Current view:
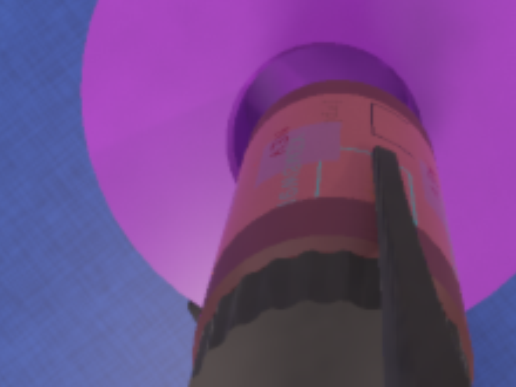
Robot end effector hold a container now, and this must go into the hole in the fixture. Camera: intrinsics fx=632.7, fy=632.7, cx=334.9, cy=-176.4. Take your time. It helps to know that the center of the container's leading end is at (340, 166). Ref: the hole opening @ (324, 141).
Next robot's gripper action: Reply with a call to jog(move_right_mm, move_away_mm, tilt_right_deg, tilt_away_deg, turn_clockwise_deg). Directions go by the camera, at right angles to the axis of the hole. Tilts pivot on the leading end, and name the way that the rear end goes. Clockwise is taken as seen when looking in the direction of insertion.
jog(-4.9, -2.1, 2, -6, 0)
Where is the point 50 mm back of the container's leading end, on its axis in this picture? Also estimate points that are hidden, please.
(334, 304)
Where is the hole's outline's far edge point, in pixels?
(324, 233)
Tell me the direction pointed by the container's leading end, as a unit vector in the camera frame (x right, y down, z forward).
[0.03, -0.10, 0.99]
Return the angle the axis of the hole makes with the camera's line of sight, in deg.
27 degrees
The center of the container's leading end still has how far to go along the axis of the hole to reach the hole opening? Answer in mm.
11.9 mm
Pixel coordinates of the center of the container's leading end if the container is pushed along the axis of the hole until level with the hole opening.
(339, 147)
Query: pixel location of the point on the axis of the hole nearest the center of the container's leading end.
(324, 160)
